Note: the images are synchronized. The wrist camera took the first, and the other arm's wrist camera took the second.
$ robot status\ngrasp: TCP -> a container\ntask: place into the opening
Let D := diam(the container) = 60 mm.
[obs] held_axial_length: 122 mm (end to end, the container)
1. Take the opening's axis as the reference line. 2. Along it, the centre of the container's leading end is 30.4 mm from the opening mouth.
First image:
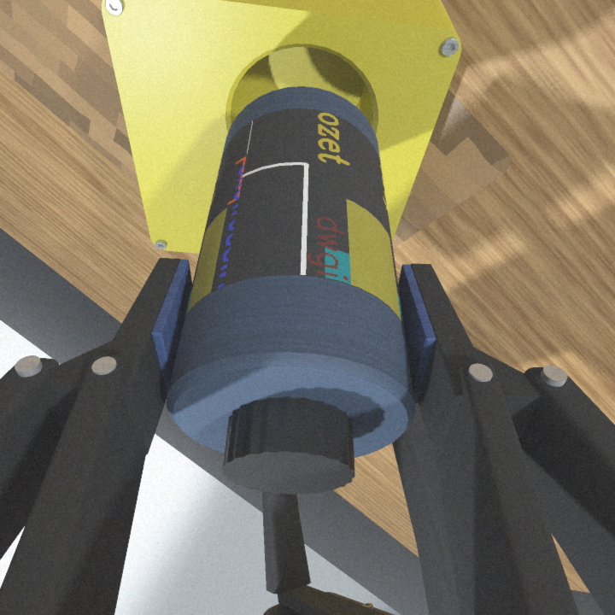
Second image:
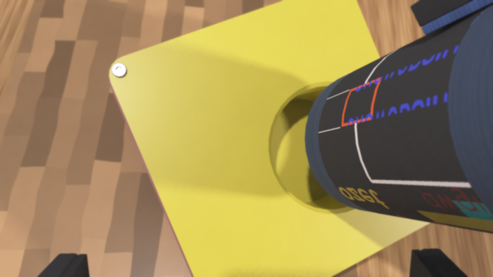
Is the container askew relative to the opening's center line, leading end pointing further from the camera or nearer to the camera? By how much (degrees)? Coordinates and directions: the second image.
0°

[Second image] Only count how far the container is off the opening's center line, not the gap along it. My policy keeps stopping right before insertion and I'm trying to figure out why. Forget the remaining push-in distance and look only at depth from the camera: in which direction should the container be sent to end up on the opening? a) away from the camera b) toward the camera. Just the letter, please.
b

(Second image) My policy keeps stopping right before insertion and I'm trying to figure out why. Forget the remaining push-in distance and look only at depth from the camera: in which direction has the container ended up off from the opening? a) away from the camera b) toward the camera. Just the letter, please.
a

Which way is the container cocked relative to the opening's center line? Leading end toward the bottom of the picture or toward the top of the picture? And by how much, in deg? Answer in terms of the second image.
Down, 1°
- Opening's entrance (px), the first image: (301, 125)
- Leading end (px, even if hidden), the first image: (301, 159)
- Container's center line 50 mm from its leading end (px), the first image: (297, 250)
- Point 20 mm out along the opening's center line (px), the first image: (301, 151)
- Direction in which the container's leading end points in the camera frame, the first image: [0.03, -0.79, 0.62]
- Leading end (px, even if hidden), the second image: (368, 141)
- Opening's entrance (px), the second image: (332, 146)
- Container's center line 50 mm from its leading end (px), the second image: (447, 129)
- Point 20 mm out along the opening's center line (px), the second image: (351, 144)
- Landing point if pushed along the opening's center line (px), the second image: (337, 144)
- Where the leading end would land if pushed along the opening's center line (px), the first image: (302, 118)

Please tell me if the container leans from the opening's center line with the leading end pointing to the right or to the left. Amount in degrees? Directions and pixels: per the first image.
Right, 1°

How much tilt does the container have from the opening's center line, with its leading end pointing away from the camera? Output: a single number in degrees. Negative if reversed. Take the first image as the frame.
0
